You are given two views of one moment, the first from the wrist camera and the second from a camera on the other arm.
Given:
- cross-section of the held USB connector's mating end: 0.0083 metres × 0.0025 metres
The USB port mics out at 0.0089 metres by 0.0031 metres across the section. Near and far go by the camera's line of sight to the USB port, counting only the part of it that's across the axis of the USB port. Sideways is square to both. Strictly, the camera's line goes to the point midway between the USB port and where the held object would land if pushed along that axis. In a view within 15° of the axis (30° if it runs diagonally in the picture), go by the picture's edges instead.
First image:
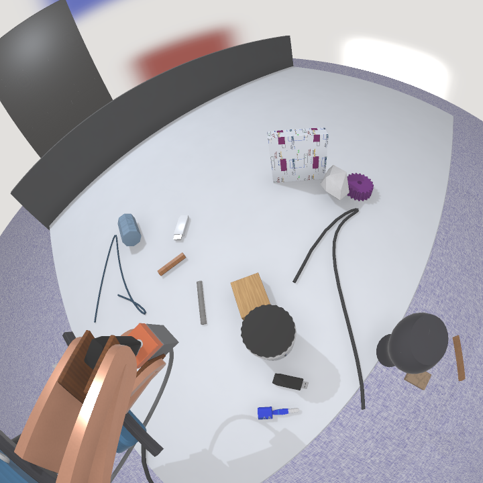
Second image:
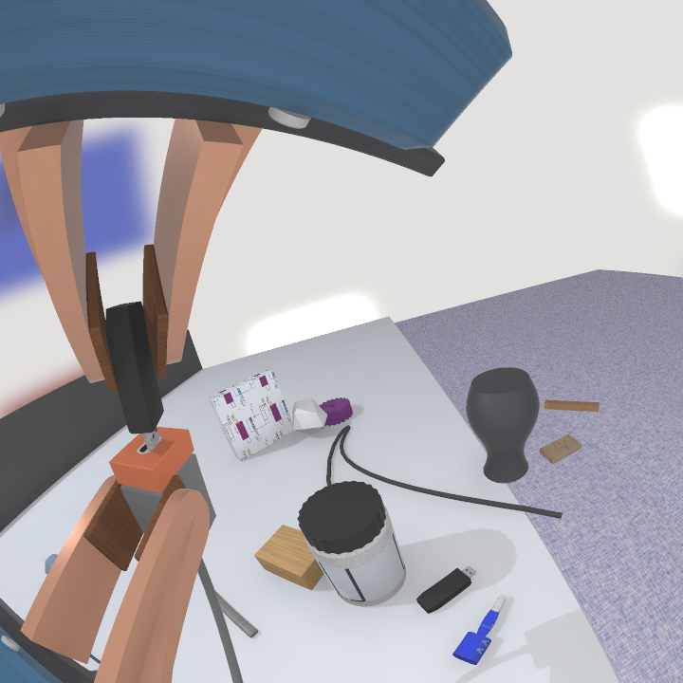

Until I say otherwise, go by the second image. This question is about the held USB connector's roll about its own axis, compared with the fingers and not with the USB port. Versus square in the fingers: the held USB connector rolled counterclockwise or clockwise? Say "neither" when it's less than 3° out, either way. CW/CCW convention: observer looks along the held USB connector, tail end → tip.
Clockwise
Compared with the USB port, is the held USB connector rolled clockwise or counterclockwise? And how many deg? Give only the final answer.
19° counterclockwise
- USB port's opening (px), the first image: [135, 346]
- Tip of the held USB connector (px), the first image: [137, 349]
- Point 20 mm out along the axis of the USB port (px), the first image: [116, 348]
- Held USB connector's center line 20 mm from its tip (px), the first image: [118, 351]
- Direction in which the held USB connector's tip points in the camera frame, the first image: [0.01, 0.36, 0.93]
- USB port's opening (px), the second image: [149, 444]
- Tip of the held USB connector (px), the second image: [153, 443]
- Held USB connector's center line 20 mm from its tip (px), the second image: [136, 379]
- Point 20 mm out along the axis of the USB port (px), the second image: [131, 381]
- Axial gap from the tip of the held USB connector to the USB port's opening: 0.7 mm
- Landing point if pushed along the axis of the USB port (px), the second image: [154, 445]
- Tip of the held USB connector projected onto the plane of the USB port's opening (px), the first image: [138, 349]
